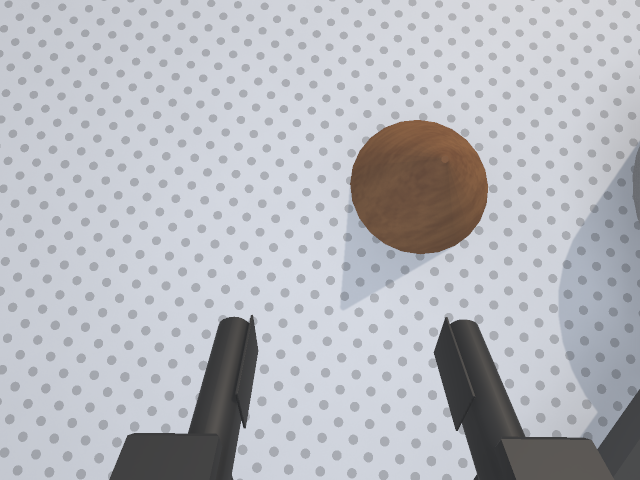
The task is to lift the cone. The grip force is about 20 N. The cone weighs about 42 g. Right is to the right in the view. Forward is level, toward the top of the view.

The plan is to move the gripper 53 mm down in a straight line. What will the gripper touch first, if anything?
Nothing
